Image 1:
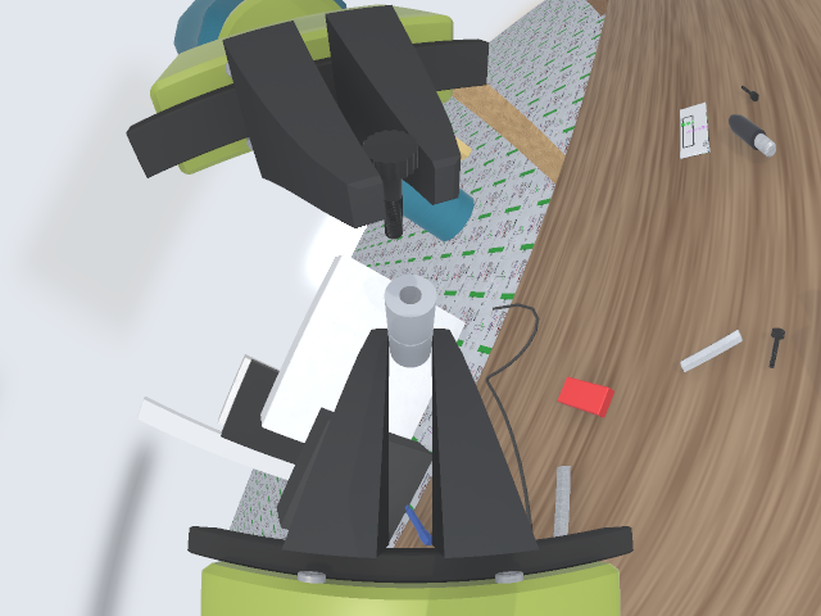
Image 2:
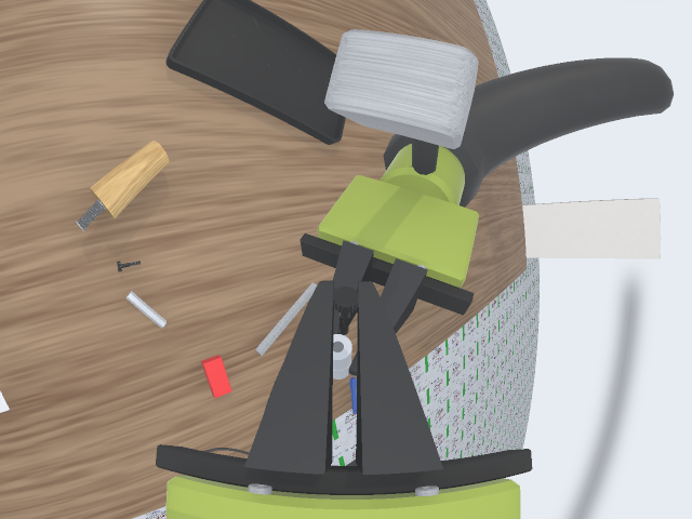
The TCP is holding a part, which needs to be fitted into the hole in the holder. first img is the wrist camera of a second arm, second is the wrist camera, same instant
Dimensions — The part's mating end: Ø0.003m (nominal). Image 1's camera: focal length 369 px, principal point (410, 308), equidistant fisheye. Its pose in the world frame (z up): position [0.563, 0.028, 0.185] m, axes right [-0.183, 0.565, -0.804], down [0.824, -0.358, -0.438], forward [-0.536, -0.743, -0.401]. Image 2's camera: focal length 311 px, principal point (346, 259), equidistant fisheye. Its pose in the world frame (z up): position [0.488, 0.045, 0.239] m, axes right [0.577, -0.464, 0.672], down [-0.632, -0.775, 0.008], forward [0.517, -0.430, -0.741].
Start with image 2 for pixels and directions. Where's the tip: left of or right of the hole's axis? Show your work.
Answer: Tip at (343, 331), hole at (337, 346)
Gap along the axis ≈ 16.6 mm
Pushed straight in, it lands at (343, 351)
Its miss has a component of 5.8 px right
Scale that way ≈ 2.81 px/mm
Offset = 5.8 / 2.81 = 2.1 mm
So: right

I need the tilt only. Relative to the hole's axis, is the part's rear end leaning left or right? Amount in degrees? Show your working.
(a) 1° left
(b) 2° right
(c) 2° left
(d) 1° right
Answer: Tip at (343, 331)
10 mm back along its center line: (344, 313)
If it were straight, that would be at (343, 315)
The difference has a component of 1.4 px right
At about 3.55 px/mm, that's 1.4 / 3.55 = 0.4 mm
Its rear end leans asin(0.4 / 10) = 2° that way, so its tip points left
So: b

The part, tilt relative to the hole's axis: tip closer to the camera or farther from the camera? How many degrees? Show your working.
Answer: Tip at (343, 331)
10 mm back along its center line: (344, 313)
If it were straight, that would be at (343, 315)
The difference has a component of 2.8 px farther from the camera
At about 3.1 px/mm, that's 2.8 / 3.1 = 0.9 mm
Its rear end leans asin(0.9 / 10) = 5° that way, so its tip points closer to the camera
So: 5° closer

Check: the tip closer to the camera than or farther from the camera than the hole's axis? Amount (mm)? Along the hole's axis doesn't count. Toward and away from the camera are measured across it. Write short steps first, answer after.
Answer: Image 2: tip at (343, 331), hole at (337, 346)
Image 1: tip at (394, 232), hole at (410, 294)
Let g be the gap along the axis, d the offset away from image 2's camera, and s the offset to the right in image 2
s ≈ 2.1 mm
In image 2 it looks 4.8 mm out along the axis: 0.39 g + 0.92 d - 0.02 s = 4.8
In image 1 it looks 10.1 mm out along the axis: 0.57 g - 0.73 d - 0.36 s = 10.1
Solving: g = 16.7 mm, d = -1.8 mm
So: 1.8 mm closer
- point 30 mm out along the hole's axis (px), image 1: (410, 167)
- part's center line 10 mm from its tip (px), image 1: (392, 188)
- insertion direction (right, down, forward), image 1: [0.00, 0.54, 0.84]
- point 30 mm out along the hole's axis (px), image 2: (335, 304)
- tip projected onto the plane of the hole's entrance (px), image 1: (397, 292)

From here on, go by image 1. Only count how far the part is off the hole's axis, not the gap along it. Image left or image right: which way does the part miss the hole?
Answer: Image left

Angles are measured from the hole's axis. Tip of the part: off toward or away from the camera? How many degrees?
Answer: Away, 6°

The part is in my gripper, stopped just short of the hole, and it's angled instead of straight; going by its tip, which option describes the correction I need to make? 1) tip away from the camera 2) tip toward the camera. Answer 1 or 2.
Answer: 2
